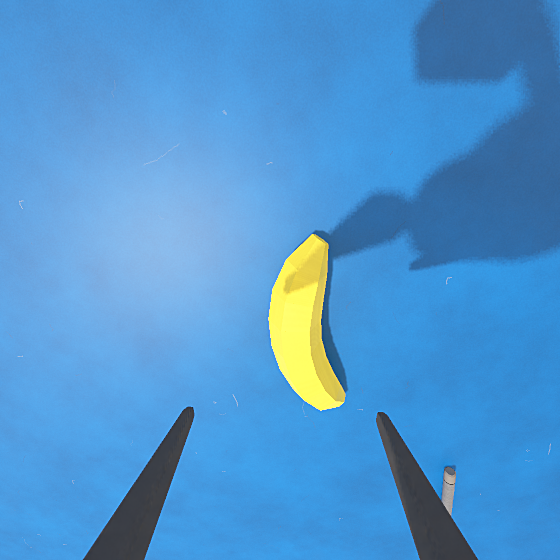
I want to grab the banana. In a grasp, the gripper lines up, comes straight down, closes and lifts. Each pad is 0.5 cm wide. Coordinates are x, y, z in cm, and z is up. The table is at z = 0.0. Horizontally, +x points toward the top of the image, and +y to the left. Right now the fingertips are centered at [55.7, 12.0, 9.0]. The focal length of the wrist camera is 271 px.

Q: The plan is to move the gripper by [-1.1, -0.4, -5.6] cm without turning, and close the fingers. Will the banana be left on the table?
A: Yes

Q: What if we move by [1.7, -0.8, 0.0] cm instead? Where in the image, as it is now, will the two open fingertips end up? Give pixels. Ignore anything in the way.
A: [212, 372] and [409, 377]

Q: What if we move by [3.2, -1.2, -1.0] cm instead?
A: [228, 313] and [418, 316]

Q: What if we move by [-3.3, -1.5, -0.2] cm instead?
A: [243, 470] and [402, 475]

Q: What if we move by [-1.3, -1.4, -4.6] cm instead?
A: [252, 355] and [373, 358]

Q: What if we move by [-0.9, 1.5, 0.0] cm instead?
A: [154, 428] and [329, 433]

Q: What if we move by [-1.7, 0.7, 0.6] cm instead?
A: [174, 463] and [354, 469]
